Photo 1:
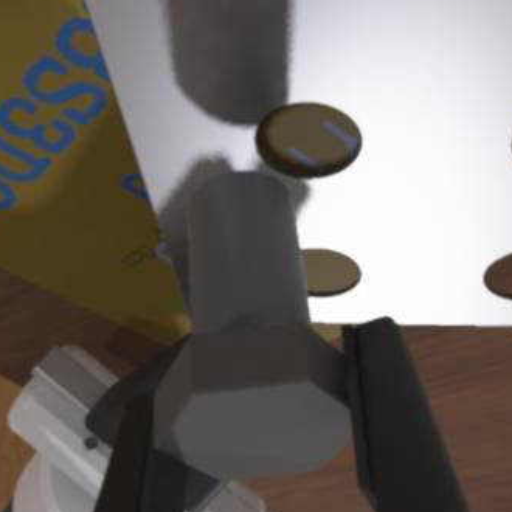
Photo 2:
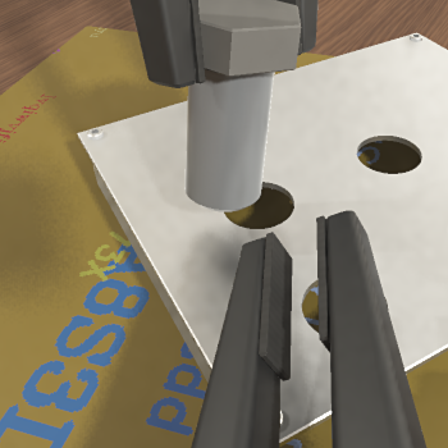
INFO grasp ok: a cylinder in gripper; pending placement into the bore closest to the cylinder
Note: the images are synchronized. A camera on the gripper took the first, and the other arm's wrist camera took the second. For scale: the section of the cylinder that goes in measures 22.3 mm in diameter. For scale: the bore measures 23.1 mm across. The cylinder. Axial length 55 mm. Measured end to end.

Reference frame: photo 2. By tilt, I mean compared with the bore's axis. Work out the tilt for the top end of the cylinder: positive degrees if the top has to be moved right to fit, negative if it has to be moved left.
-8°
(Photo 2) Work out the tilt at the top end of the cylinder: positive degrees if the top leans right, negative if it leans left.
+8°
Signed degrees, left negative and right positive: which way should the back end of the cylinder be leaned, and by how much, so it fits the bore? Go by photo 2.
-8°
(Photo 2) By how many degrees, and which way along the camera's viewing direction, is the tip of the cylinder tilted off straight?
8° toward the camera
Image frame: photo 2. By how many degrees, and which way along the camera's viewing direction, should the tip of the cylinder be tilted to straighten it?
8° away from the camera
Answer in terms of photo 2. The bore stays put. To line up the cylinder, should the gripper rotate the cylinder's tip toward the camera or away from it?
Rotate the tip 8° away from the camera.
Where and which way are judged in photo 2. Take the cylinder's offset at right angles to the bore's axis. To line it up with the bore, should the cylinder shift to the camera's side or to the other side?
the other side
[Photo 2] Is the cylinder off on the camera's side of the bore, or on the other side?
the camera's side
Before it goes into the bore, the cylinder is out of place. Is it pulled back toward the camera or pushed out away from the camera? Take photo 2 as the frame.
Pulled back
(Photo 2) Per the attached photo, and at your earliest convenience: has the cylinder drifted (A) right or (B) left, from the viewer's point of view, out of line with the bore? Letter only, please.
B
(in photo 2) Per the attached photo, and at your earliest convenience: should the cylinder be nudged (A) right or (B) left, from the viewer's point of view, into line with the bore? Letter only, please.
A
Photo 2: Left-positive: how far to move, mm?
-10.8 mm
